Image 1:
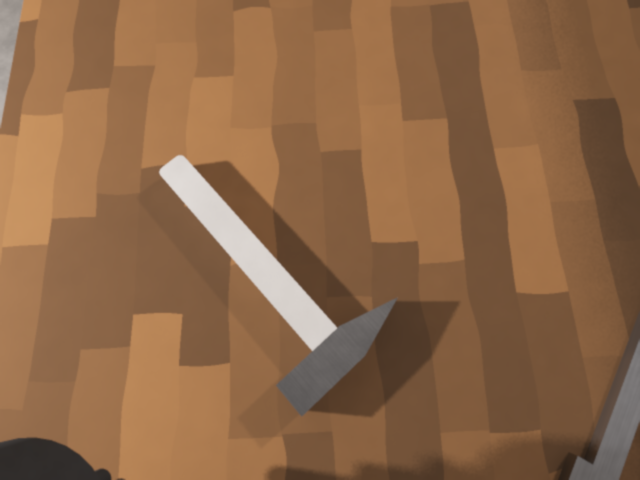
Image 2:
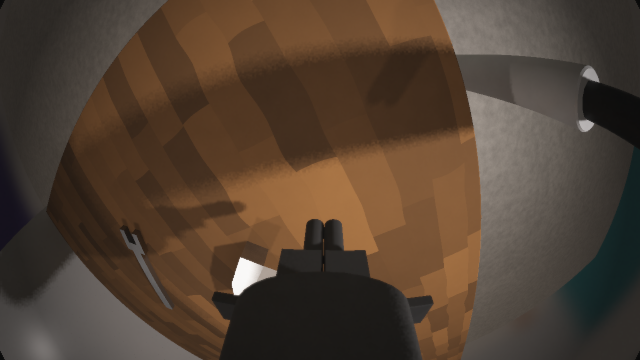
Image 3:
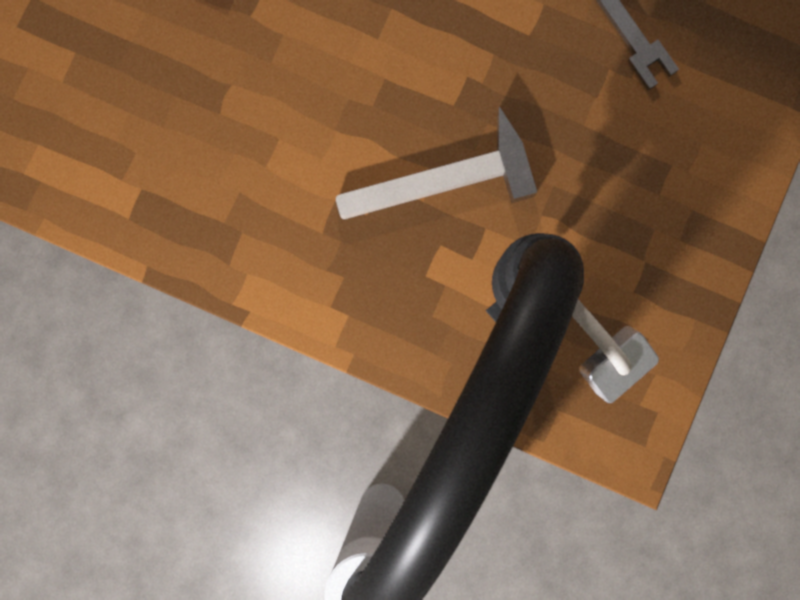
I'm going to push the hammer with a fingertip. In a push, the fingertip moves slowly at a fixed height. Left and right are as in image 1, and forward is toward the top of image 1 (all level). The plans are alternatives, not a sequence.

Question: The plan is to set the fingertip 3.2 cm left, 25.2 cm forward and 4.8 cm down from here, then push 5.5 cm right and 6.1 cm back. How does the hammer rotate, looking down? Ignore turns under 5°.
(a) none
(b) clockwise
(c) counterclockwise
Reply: a

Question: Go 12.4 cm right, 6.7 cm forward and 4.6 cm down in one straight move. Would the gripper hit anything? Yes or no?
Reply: Yes

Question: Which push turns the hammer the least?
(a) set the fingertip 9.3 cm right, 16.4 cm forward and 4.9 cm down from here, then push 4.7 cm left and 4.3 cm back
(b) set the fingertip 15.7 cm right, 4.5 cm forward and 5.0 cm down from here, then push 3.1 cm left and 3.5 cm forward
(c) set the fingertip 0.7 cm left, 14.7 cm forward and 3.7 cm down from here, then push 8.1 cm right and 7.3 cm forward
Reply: (b)

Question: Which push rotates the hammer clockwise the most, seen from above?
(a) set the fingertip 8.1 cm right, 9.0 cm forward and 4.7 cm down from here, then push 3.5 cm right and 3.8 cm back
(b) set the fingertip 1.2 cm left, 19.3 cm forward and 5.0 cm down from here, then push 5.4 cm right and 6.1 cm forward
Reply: (b)
